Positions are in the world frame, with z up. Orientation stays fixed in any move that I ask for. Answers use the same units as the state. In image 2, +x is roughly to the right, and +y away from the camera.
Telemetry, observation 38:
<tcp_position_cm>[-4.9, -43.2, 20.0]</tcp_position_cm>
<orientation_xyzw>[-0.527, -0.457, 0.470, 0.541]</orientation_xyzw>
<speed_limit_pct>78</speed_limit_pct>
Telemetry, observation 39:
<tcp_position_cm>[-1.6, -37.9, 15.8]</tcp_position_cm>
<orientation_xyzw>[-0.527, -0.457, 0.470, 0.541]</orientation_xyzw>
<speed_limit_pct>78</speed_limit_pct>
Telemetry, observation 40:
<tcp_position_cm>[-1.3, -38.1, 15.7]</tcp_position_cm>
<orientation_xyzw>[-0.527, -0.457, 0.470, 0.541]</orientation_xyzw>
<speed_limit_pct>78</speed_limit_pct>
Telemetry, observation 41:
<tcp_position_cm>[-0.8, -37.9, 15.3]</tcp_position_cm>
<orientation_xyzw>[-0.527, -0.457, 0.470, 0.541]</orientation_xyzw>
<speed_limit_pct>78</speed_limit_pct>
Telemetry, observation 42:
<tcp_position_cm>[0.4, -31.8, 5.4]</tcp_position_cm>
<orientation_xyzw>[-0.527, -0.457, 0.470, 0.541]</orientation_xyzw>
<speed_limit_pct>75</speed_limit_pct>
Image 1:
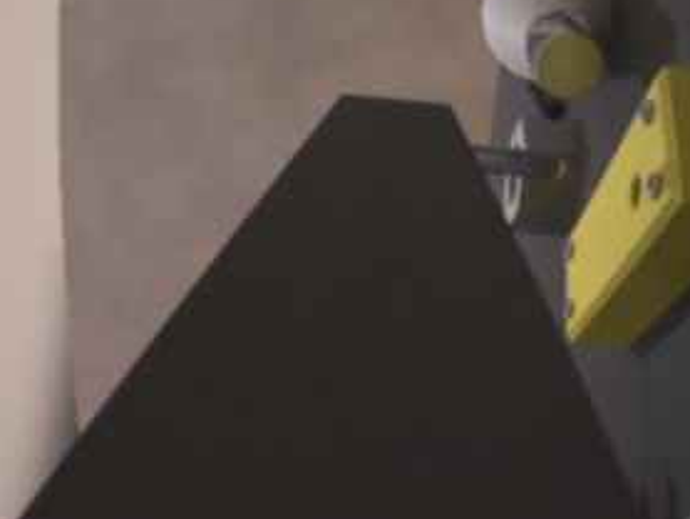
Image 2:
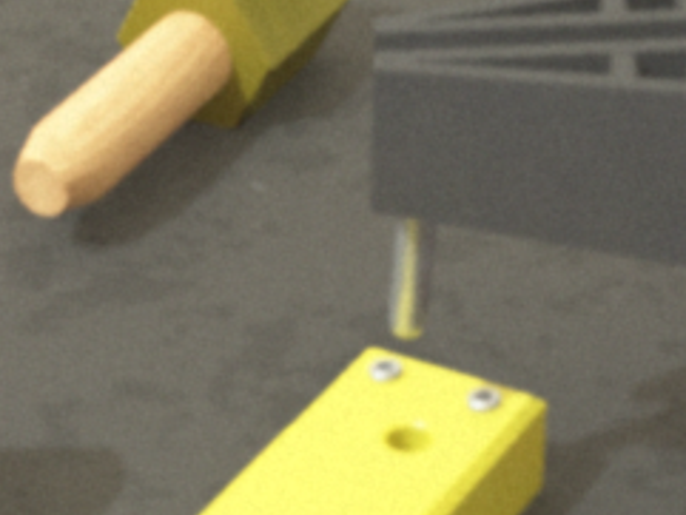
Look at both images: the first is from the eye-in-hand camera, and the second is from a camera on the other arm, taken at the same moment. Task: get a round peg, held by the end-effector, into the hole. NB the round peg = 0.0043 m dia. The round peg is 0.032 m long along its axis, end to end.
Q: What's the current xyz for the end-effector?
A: [0.4, -31.8, 5.4]

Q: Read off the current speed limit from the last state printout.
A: 75%

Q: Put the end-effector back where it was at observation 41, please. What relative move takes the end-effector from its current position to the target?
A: [-1.2, -6.1, 9.9]

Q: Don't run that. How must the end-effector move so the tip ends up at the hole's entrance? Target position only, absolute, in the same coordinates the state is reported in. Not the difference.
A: [0.4, -32.1, 4.1]
